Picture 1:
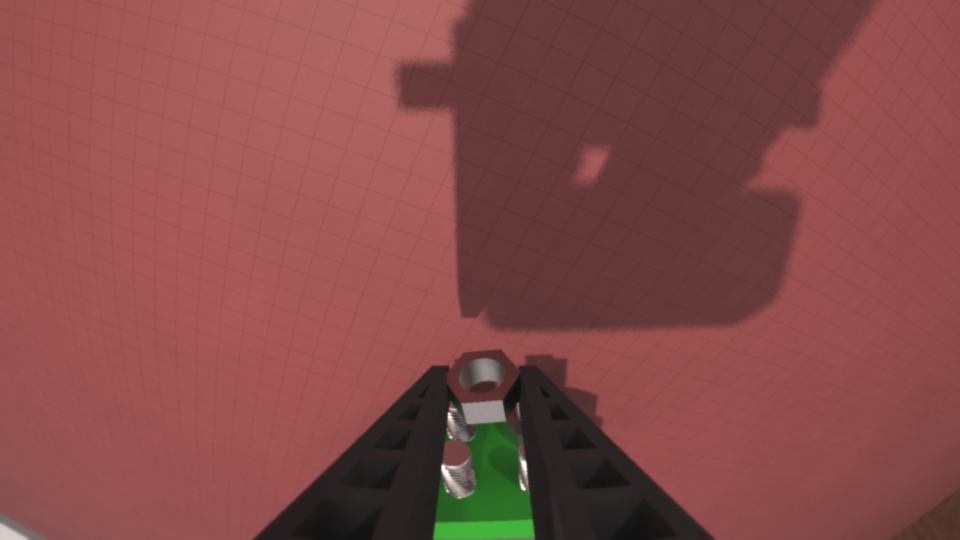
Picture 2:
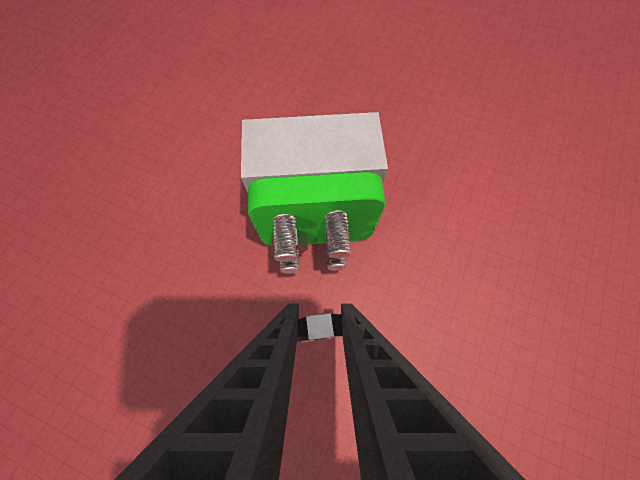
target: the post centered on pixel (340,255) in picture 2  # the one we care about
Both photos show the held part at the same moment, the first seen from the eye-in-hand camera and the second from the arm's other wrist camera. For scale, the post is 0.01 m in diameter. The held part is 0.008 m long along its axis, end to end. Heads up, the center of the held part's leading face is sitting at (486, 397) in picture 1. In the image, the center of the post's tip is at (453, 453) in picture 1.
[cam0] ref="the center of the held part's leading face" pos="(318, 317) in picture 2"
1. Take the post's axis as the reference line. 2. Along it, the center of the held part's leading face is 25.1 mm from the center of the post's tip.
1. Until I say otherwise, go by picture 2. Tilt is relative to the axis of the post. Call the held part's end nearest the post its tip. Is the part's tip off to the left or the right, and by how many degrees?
The left, 4°

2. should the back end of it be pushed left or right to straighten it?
left
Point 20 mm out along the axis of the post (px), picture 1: (445, 412)
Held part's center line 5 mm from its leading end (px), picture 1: (483, 384)
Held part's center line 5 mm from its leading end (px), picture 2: (320, 329)
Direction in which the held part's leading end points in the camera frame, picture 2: [-0.13, -0.93, 0.35]
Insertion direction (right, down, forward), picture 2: [-0.07, -0.94, 0.35]
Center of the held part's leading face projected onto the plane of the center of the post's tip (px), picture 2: (314, 257)
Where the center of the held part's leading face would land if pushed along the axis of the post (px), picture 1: (492, 451)

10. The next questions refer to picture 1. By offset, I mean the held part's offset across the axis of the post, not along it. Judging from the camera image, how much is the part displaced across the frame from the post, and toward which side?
11 mm toward the right

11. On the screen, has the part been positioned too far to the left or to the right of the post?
It has been positioned too far to the right.
